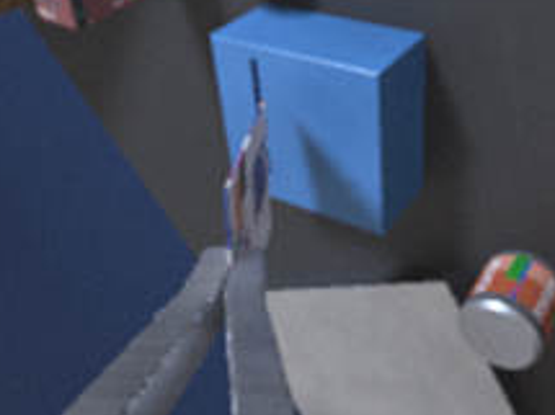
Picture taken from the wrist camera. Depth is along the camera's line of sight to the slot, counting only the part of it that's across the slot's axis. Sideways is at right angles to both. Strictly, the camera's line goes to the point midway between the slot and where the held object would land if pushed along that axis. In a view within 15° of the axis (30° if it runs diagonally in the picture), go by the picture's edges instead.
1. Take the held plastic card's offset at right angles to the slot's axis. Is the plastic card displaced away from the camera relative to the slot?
No
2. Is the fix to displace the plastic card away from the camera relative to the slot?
Yes
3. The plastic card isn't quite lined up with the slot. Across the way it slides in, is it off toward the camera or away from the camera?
toward
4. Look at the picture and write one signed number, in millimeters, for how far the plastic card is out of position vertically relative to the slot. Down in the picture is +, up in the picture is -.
+15.7 mm
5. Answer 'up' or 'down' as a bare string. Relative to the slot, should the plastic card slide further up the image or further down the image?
up
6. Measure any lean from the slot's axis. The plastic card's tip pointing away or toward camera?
away
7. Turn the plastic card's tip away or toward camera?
toward
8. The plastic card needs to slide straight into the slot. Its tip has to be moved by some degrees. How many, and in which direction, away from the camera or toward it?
32 degrees, toward the camera.
